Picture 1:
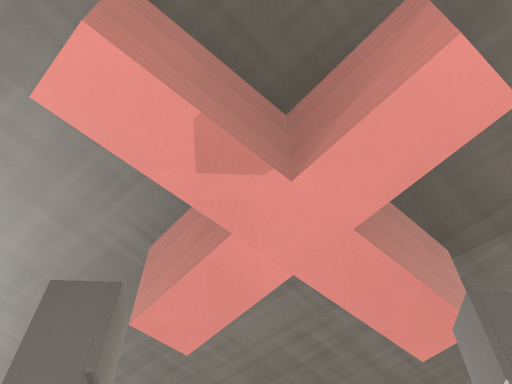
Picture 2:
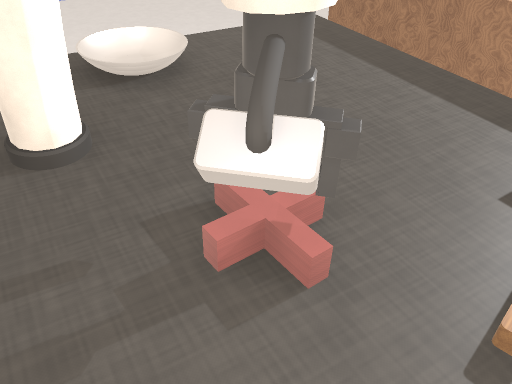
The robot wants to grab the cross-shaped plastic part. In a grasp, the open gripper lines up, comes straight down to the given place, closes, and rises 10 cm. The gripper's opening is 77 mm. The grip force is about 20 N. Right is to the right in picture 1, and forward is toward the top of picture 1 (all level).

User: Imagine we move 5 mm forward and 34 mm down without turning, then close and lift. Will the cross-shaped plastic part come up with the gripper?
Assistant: Yes.

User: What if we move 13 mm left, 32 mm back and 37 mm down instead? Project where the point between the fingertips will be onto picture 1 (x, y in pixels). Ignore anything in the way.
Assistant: (242, 285)
